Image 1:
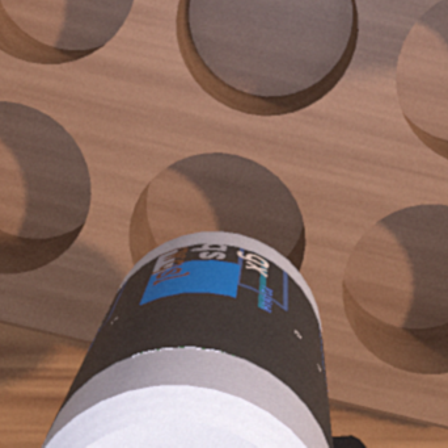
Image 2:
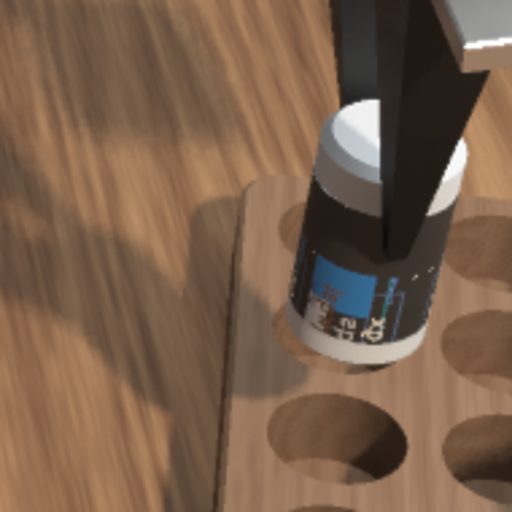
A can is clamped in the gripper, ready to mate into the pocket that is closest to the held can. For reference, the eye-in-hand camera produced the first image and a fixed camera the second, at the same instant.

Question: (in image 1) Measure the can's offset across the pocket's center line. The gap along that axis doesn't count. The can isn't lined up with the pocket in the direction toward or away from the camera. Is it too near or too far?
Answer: Too far

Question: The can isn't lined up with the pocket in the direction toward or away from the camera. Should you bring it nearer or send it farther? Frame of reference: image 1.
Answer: Nearer

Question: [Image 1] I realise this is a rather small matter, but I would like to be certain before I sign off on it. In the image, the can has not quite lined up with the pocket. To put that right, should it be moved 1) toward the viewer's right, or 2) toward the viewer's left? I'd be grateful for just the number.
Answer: 2

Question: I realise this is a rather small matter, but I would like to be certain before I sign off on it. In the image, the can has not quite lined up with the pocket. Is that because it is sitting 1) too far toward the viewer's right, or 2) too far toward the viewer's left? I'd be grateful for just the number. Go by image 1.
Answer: 1
